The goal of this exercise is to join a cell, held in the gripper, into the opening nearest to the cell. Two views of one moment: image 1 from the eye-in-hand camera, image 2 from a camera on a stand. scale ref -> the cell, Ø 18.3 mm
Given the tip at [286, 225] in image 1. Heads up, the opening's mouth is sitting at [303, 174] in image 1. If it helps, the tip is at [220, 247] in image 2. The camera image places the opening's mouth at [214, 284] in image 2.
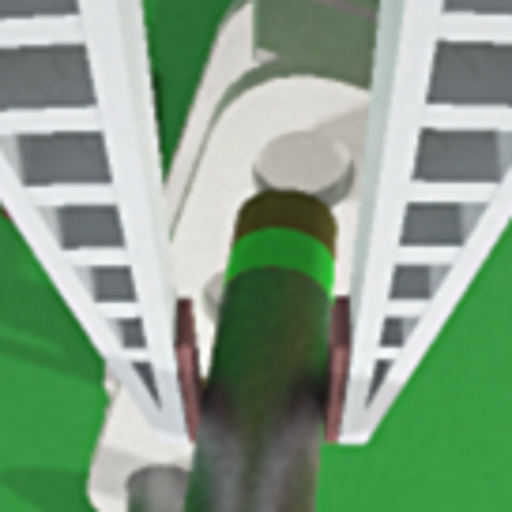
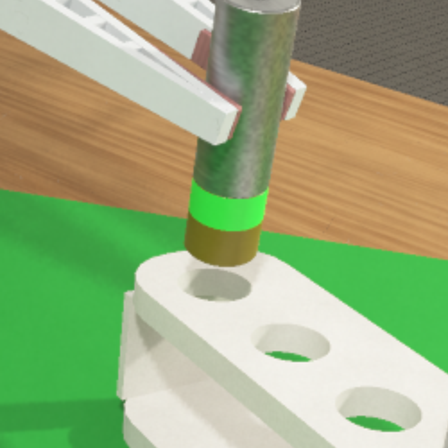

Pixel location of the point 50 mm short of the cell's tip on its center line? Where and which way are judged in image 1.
[255, 460]
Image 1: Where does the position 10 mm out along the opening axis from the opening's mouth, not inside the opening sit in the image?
[305, 205]
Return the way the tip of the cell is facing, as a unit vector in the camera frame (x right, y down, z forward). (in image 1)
[0.10, -0.78, 0.62]
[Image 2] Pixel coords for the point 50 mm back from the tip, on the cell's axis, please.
[249, 58]
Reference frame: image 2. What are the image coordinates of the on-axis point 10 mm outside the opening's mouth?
[218, 248]
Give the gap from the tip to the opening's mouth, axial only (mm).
12 mm
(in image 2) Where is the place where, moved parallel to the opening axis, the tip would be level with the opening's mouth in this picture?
[215, 292]
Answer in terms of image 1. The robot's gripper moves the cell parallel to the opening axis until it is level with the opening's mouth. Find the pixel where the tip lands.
[285, 186]
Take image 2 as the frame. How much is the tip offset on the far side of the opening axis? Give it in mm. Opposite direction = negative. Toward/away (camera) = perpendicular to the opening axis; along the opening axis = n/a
-4
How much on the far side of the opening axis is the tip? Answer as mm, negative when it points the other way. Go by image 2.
-4
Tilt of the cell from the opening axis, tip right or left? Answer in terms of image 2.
Left
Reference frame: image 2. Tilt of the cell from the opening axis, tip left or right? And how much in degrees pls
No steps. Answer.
Left, 2 degrees
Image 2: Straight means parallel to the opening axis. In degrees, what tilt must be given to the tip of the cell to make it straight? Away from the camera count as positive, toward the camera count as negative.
-9°
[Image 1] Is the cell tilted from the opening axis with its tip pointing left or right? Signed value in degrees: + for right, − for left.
7
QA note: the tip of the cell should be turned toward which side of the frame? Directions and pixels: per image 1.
Left
